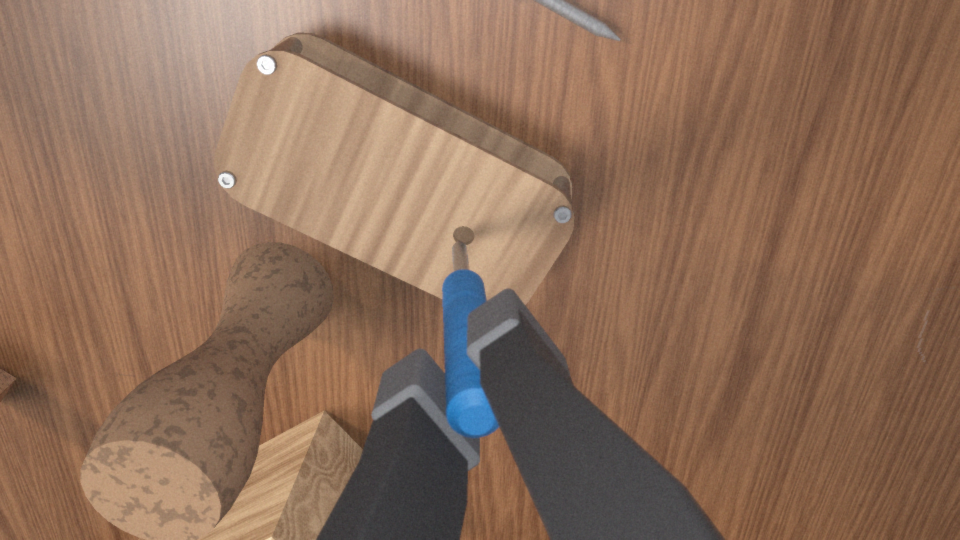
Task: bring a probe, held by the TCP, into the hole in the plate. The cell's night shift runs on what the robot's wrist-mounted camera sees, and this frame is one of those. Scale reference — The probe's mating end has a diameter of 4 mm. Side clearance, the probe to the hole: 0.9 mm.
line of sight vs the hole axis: 27°
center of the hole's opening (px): [463, 235]
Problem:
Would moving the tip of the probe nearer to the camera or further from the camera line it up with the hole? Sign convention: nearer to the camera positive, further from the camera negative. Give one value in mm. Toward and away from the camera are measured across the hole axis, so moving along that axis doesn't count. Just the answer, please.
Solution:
0
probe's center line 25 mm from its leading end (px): [462, 277]
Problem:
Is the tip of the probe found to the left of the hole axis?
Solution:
yes
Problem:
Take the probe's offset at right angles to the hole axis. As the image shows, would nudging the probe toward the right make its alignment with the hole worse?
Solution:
No
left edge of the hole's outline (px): [453, 233]
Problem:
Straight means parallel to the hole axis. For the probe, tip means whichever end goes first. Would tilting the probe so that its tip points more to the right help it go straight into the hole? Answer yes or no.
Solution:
yes
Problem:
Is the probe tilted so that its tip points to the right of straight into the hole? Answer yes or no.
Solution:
no
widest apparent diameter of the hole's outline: 21 px
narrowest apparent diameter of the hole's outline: 19 px
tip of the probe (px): [458, 241]
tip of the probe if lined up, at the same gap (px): [462, 240]
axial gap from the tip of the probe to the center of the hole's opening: 3 mm
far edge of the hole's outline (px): [461, 245]
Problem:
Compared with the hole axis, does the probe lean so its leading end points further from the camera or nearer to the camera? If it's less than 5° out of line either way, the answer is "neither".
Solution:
further
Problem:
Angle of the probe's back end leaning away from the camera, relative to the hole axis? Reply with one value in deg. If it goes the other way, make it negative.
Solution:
-8
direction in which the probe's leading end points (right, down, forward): [-0.05, -0.38, 0.92]
